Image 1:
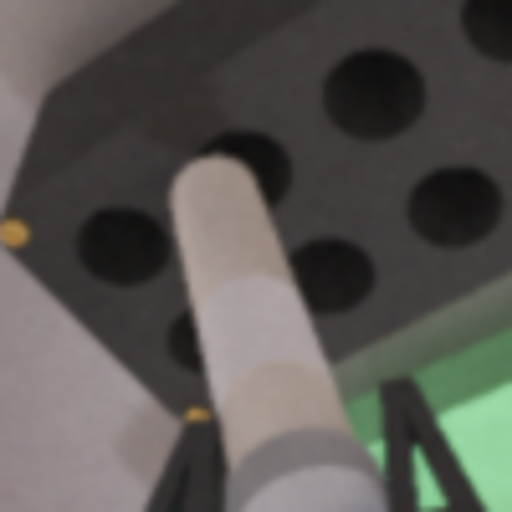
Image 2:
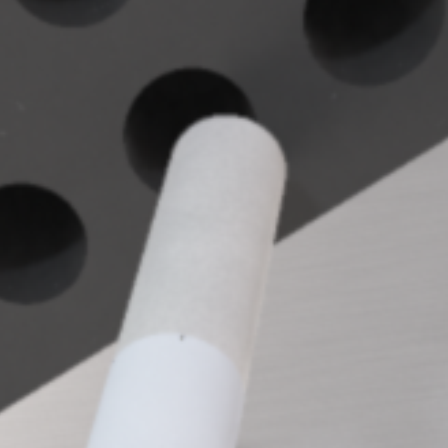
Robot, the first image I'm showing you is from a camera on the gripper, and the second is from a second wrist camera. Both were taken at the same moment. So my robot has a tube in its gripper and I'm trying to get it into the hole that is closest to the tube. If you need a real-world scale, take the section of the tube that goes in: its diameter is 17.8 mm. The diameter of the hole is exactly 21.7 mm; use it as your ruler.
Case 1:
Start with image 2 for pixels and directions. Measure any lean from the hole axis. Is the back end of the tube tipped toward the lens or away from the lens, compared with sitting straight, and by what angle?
Away from the lens, 7.9°
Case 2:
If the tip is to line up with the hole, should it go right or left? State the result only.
left
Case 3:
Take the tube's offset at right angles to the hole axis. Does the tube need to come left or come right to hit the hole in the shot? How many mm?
Left, 5.5 mm
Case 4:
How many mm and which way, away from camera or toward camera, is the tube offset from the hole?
1.9 mm away from the camera.
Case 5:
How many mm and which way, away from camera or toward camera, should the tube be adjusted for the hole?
1.9 mm toward the camera.
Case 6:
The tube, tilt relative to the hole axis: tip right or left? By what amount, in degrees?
10.9° right
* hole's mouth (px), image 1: (242, 173)
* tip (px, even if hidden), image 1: (213, 195)
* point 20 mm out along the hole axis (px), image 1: (240, 224)
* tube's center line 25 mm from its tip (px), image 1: (228, 245)
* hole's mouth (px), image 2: (190, 135)
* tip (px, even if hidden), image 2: (228, 166)
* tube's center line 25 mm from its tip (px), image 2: (207, 255)
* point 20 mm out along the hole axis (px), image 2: (194, 182)
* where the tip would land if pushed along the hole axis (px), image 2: (225, 142)
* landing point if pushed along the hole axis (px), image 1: (216, 169)
